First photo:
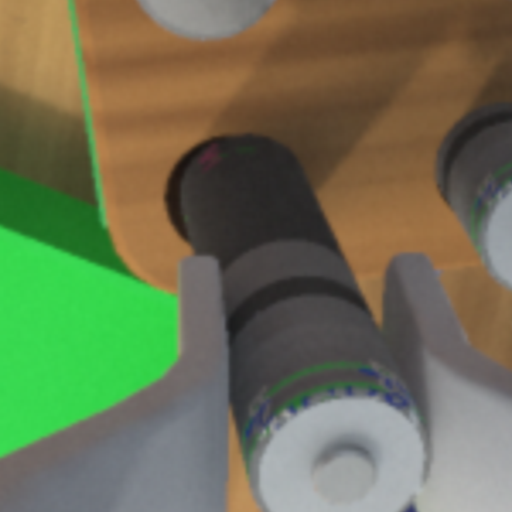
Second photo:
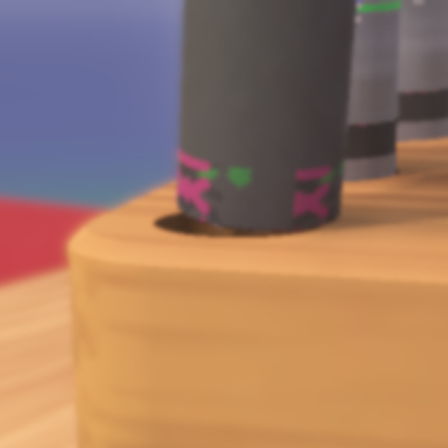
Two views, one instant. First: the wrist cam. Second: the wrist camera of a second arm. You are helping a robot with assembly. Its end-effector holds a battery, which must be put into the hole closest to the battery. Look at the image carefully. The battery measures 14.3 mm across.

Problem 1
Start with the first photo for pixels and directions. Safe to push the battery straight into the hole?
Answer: No. Tilt the battery's rear end 4° left and 4° towards the camera, pivoting on its leading end. Shift the battery 2 mm left and 1 mm away from the camera. Then guide it straight in.
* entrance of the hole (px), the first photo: (230, 197)
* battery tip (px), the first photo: (243, 191)
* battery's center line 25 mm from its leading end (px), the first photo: (283, 303)
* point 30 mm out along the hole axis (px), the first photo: (249, 322)
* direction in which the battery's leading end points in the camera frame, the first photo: [-0.14, -0.38, 0.91]
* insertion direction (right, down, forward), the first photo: [-0.06, -0.33, 0.94]
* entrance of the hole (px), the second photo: (239, 222)
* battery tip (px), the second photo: (258, 212)
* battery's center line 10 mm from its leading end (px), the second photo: (264, 93)
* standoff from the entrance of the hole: 1 mm
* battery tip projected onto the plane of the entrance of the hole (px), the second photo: (258, 221)
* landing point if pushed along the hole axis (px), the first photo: (242, 188)
